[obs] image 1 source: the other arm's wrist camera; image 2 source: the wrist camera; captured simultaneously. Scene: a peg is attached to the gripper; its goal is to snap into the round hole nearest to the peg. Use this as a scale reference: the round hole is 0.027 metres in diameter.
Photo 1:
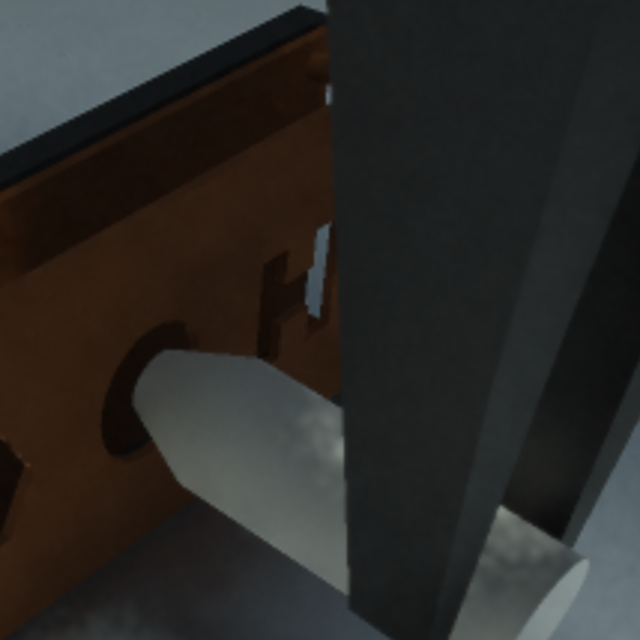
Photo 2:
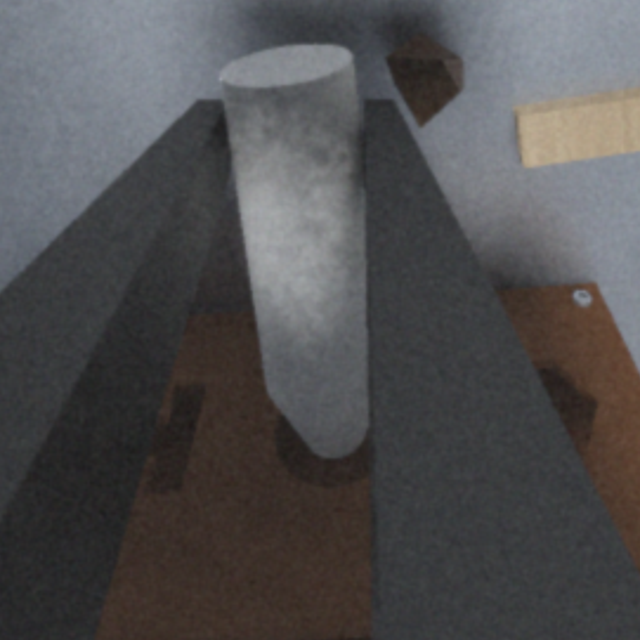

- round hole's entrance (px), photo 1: (151, 392)
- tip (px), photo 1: (156, 381)
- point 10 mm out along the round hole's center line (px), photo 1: (194, 415)
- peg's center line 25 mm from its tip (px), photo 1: (266, 451)
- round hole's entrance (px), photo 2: (337, 421)
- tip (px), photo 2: (336, 431)
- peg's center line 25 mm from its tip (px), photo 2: (321, 323)
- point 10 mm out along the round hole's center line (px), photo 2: (332, 384)
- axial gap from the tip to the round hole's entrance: 0.09 cm
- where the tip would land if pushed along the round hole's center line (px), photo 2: (336, 434)
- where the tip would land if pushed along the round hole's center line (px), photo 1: (152, 379)

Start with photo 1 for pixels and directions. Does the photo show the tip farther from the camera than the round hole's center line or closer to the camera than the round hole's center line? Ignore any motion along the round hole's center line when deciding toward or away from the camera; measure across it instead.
closer

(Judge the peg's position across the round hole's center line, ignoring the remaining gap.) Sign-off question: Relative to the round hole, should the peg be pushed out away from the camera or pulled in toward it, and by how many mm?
Out away from the camera, 1.9 mm

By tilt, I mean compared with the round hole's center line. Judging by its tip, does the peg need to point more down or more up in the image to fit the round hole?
down

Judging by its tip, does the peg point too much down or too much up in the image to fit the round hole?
up

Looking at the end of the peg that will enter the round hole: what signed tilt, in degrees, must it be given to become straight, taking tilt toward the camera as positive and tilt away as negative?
-5°

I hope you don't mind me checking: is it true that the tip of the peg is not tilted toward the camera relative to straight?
No

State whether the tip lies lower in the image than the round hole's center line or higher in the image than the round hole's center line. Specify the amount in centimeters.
0.21 cm higher

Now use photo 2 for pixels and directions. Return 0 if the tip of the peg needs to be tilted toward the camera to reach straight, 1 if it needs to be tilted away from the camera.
1
